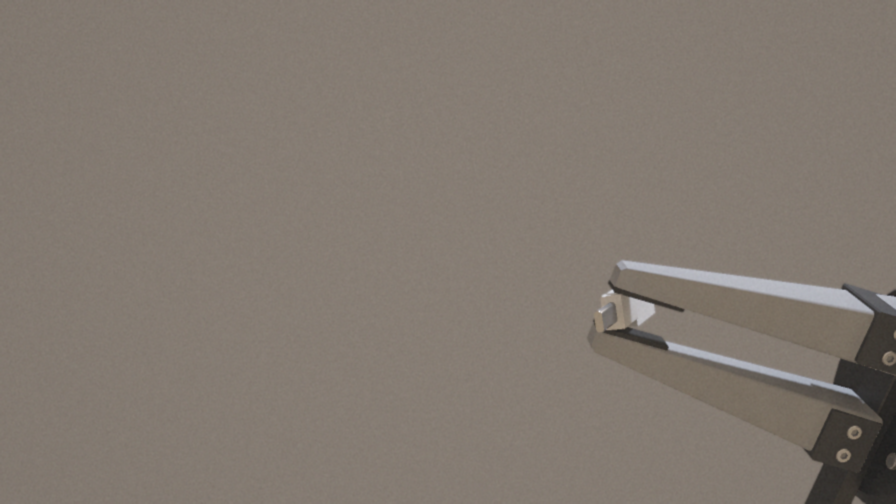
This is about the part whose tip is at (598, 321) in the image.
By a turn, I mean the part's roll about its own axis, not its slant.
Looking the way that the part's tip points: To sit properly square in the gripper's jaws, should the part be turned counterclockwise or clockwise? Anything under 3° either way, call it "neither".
counterclockwise
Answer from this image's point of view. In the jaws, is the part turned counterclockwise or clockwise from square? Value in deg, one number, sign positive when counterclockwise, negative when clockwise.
30
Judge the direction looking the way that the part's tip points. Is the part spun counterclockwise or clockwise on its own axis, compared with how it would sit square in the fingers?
clockwise
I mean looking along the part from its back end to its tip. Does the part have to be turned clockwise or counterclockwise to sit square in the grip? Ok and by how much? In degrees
counterclockwise, 30°
